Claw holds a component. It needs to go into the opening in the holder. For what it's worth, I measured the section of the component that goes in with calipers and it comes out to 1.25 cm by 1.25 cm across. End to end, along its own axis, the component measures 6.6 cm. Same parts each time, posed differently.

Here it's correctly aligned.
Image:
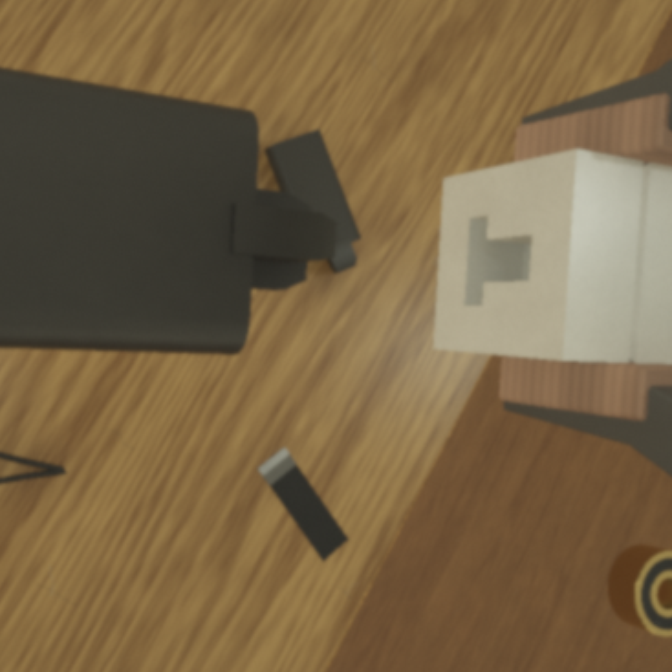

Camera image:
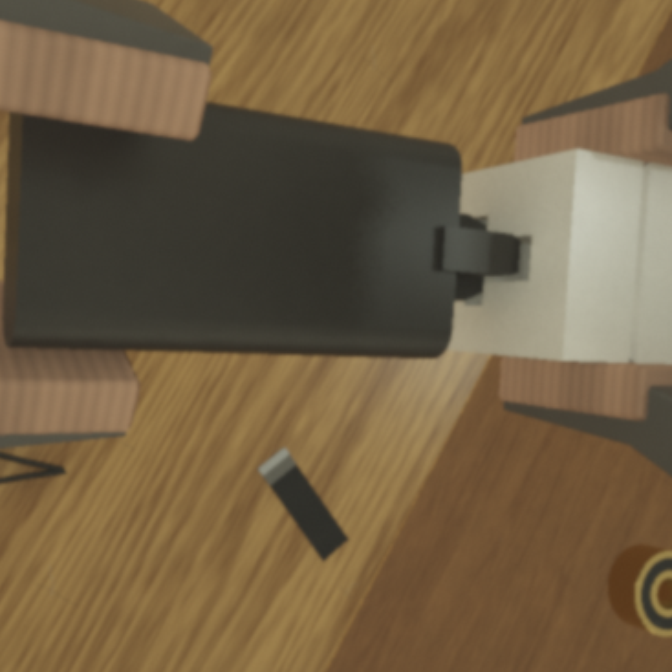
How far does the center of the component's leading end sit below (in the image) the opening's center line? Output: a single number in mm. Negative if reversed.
-0.2
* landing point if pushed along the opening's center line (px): (496, 258)
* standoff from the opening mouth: 0.2 mm
